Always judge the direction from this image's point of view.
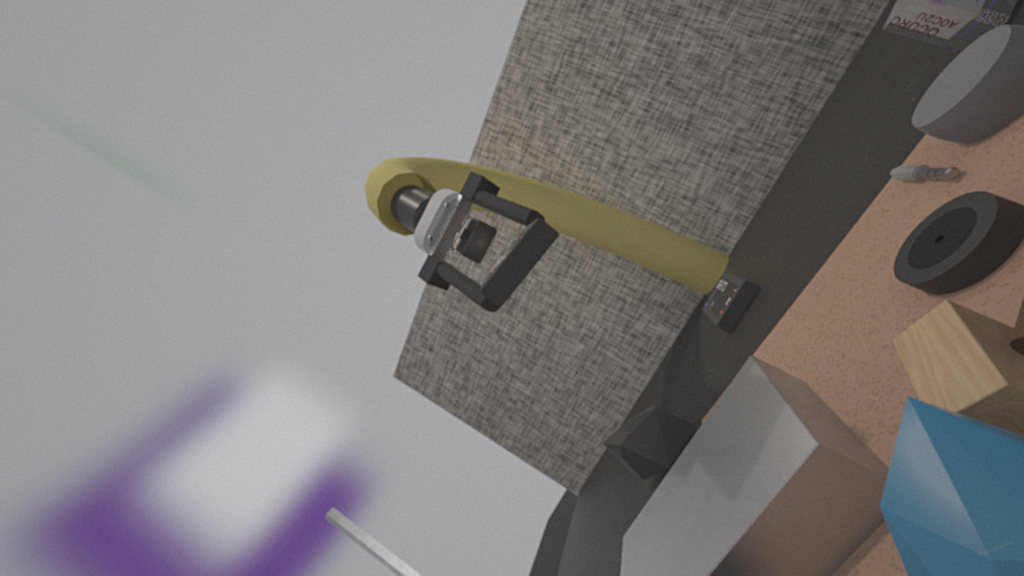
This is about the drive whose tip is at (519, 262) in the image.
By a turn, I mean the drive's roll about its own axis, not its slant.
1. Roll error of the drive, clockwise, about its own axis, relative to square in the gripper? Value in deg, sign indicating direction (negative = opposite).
+11.2
